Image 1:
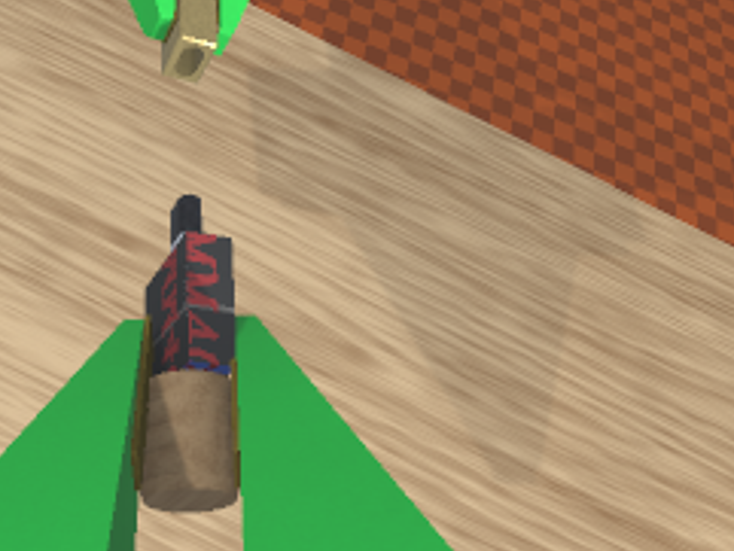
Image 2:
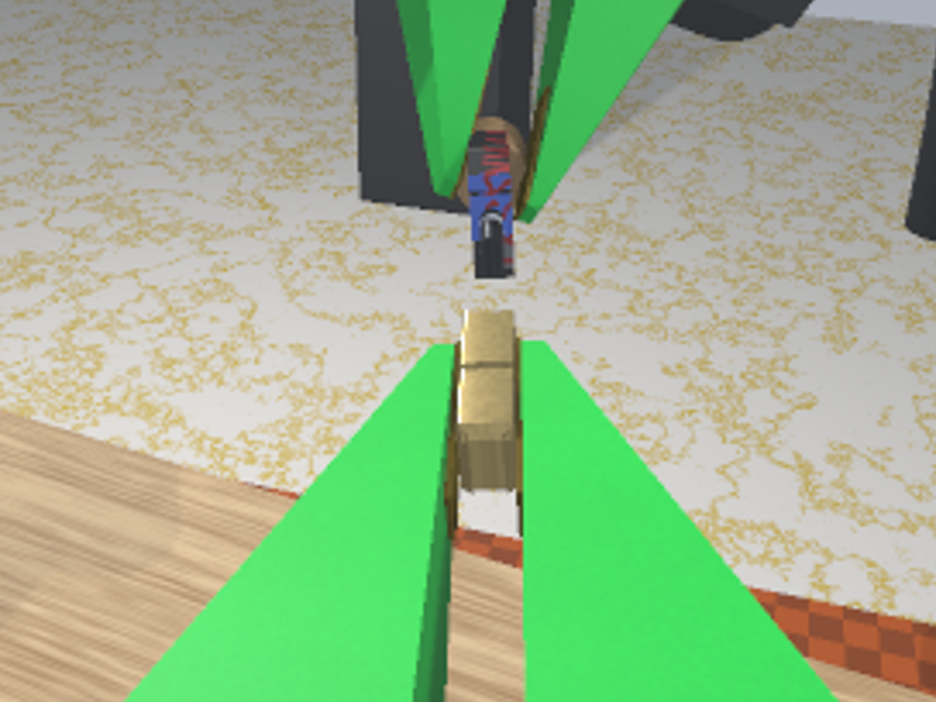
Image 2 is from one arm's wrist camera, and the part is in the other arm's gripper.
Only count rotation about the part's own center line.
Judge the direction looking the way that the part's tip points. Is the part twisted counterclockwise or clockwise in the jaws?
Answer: Clockwise
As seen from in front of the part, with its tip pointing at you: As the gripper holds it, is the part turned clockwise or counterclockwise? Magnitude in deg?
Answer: Counterclockwise, 23.5°
